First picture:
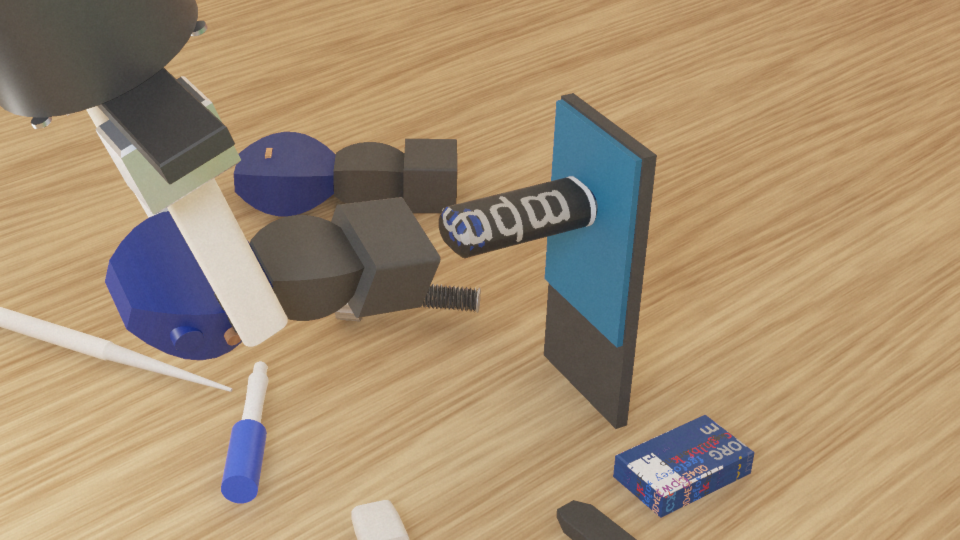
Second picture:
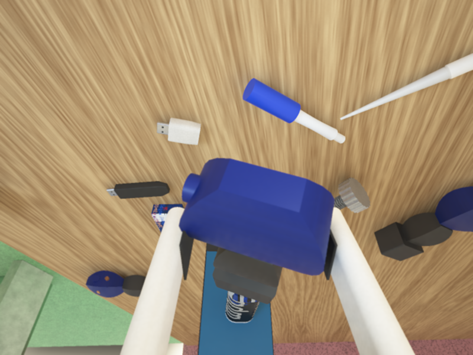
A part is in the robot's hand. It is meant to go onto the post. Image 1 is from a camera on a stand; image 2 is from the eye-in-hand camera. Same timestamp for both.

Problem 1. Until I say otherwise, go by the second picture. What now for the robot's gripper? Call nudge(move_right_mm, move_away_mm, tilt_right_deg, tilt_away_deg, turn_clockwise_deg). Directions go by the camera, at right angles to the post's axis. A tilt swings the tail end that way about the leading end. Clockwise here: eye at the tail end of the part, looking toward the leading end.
nudge(1.0, -2.8, 1, 10, -17)
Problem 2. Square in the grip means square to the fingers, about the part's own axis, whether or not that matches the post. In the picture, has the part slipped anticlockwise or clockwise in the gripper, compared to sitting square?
clockwise
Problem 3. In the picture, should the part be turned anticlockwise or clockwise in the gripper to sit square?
anticlockwise
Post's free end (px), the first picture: (449, 233)
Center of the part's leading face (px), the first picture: (411, 252)
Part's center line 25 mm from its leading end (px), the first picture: (341, 262)
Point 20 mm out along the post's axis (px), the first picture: (393, 248)
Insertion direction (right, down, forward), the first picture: [0.88, -0.23, 0.42]
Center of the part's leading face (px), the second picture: (248, 273)
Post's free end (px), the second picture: (246, 287)
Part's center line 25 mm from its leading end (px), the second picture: (250, 261)
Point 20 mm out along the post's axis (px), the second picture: (249, 274)
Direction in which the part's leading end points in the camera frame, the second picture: [0.00, 0.50, 0.86]
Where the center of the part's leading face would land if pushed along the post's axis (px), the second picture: (245, 282)
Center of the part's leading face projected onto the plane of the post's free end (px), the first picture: (449, 242)
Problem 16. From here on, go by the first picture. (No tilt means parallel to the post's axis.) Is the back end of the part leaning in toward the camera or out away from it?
toward
